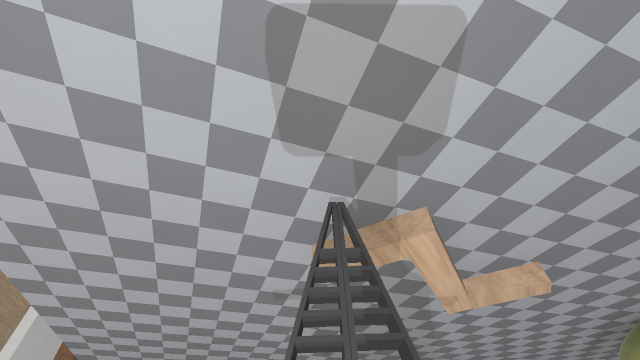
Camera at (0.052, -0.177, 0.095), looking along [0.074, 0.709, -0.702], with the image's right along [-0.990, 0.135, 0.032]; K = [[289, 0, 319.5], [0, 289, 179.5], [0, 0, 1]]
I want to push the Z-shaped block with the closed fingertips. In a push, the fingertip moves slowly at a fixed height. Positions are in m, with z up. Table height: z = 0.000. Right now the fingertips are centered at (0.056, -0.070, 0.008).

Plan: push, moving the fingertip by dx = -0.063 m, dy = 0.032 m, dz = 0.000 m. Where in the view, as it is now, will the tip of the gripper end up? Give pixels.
(457, 231)

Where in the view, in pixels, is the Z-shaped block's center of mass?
(439, 270)

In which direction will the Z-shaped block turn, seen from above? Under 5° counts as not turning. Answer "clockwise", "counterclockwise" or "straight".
clockwise
